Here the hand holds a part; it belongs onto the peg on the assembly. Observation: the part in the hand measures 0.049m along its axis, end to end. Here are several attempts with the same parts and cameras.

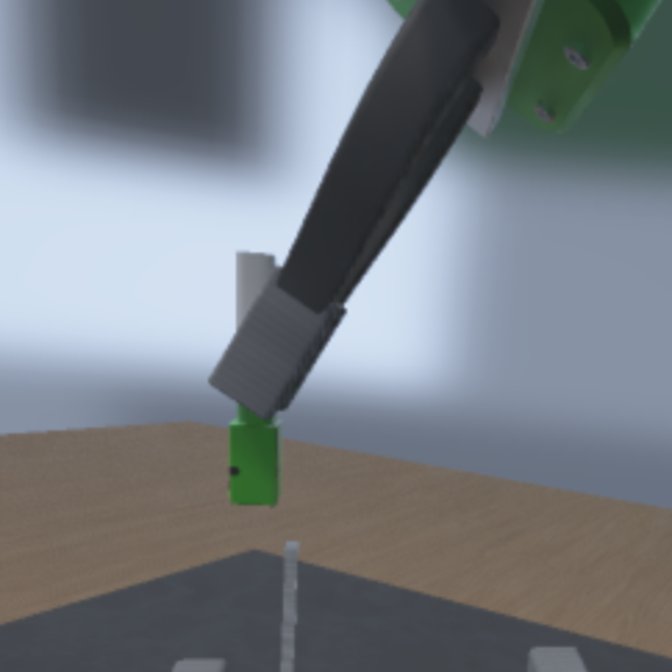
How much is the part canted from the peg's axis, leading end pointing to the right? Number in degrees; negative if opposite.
1
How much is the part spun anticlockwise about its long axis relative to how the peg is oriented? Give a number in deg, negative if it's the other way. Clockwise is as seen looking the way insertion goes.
-3
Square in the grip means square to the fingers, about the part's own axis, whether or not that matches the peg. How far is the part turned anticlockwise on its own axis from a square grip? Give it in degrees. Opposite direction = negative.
5
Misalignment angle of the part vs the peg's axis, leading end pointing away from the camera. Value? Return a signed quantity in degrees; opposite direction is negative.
0

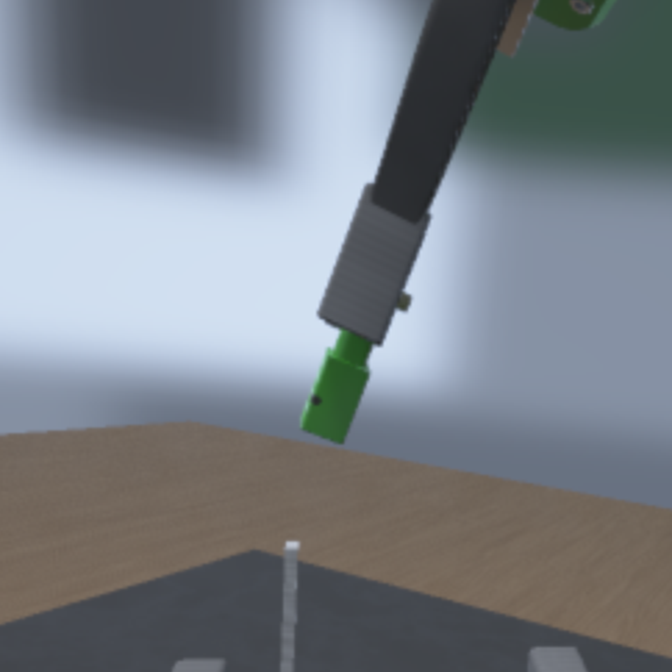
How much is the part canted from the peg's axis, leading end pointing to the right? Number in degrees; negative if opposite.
-17
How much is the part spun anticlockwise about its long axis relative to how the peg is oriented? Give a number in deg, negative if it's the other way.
1
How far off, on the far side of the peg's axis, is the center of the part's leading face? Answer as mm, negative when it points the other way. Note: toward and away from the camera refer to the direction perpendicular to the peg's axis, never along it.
4.2
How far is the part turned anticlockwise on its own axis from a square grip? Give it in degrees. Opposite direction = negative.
7
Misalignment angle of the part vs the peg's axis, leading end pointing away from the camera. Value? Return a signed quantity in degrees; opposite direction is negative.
6

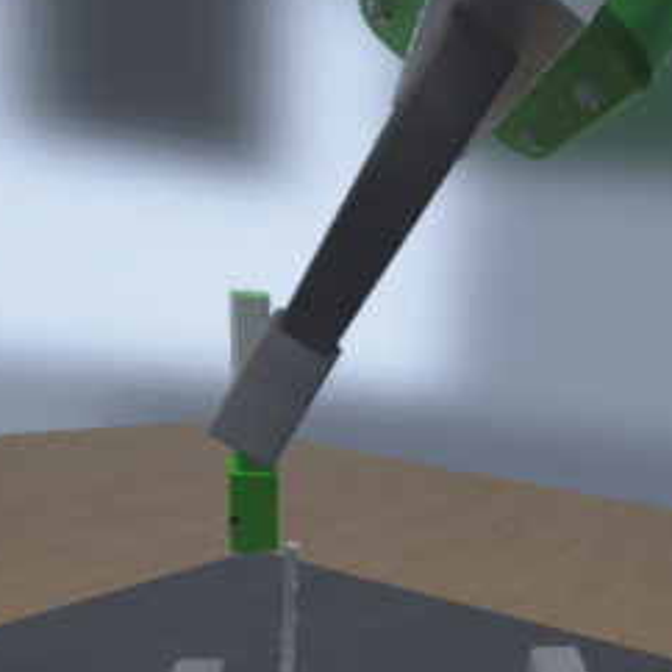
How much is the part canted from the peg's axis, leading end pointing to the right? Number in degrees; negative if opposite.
2
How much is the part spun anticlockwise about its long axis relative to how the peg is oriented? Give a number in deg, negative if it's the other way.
6
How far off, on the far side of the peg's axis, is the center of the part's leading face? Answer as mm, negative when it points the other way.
-6.2
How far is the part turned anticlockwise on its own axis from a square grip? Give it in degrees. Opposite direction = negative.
6
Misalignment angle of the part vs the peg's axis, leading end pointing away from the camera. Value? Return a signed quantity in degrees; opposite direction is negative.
8

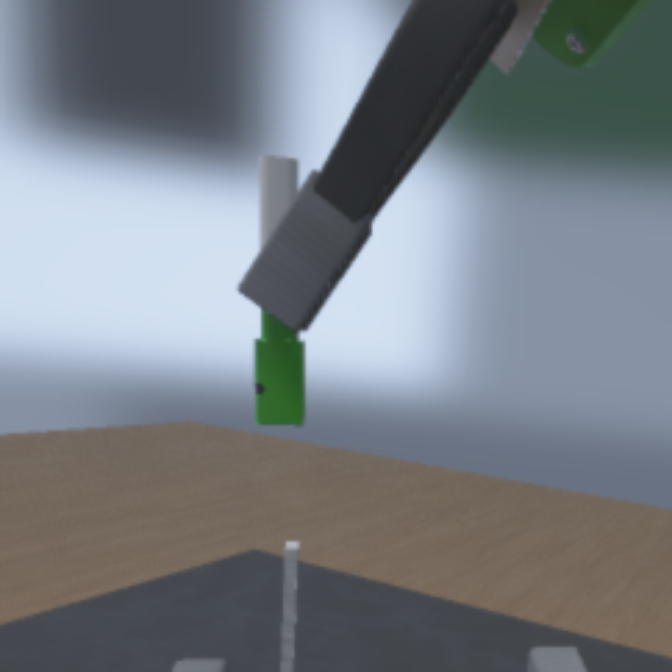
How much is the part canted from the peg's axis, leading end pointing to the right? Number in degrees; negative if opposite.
2
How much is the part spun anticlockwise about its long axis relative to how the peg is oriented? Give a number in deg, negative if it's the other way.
-1
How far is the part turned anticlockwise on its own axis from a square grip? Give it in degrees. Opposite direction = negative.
3
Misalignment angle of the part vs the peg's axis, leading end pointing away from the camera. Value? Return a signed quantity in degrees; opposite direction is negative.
0

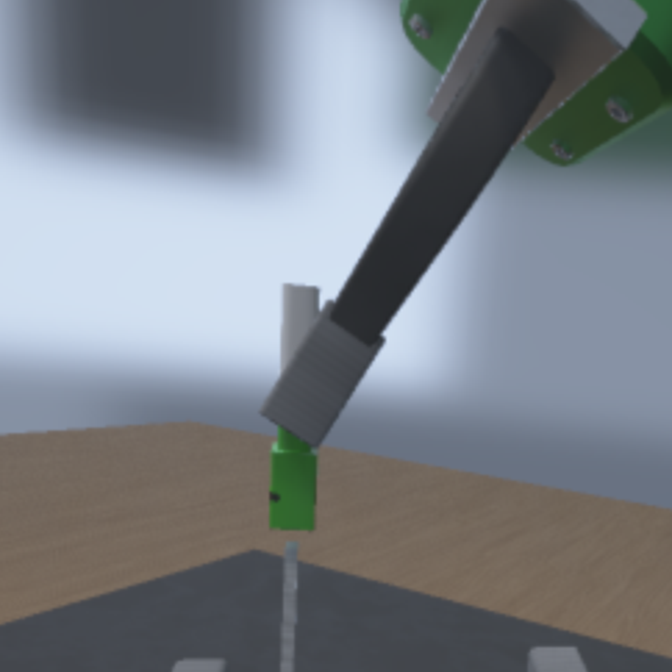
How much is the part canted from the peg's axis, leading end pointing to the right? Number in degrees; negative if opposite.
0
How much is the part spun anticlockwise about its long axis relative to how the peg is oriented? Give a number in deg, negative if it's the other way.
0
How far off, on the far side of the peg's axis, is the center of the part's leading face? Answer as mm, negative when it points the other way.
0.0
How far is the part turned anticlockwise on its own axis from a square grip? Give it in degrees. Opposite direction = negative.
0
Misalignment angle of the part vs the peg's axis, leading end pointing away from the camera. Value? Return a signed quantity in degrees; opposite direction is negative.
0

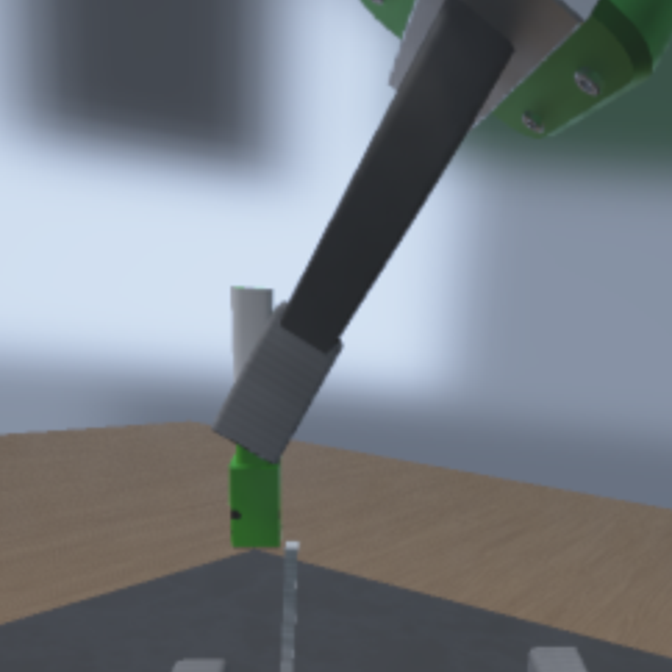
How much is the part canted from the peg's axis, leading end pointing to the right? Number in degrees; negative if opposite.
2
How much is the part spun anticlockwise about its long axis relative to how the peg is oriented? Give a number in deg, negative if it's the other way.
0
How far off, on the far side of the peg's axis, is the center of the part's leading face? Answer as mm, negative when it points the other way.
-8.1
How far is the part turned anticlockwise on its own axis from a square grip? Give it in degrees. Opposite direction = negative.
0
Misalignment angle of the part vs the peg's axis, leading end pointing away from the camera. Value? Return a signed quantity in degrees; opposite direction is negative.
3

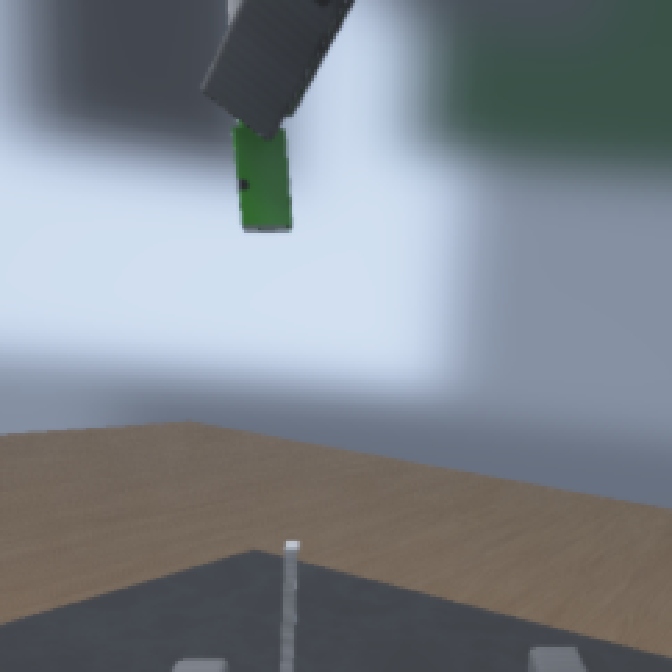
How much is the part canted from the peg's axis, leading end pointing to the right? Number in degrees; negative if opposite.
6
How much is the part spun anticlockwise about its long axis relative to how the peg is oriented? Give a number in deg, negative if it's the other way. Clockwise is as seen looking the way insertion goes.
3
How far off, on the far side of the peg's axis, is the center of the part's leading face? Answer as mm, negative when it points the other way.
-0.1
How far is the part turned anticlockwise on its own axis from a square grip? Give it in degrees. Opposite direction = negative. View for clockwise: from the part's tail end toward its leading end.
13
